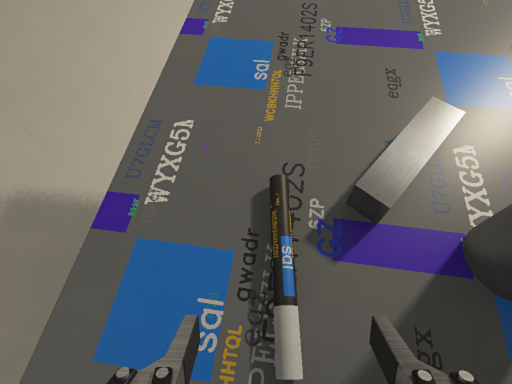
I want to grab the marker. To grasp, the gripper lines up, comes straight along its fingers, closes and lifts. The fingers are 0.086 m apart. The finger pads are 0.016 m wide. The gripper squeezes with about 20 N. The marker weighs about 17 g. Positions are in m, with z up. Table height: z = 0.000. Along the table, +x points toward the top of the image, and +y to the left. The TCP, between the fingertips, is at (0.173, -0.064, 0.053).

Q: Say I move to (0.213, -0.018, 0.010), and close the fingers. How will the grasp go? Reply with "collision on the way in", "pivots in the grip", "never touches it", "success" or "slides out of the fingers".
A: collision on the way in

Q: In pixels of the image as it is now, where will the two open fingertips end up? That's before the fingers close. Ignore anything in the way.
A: (152, 270) and (274, 270)

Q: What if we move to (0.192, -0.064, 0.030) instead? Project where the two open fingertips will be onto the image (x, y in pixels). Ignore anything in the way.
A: (209, 296) and (352, 296)

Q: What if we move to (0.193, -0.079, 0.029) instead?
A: (235, 294) and (377, 295)

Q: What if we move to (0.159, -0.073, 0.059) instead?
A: (213, 359) and (400, 360)
